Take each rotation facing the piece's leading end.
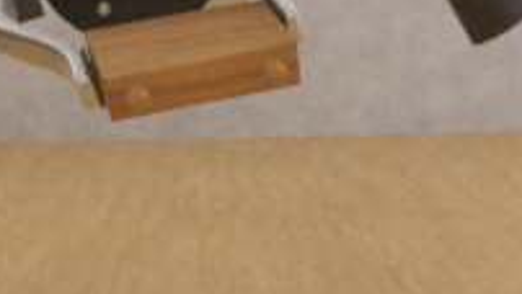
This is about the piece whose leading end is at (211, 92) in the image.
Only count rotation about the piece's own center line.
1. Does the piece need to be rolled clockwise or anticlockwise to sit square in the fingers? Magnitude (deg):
7° anticlockwise
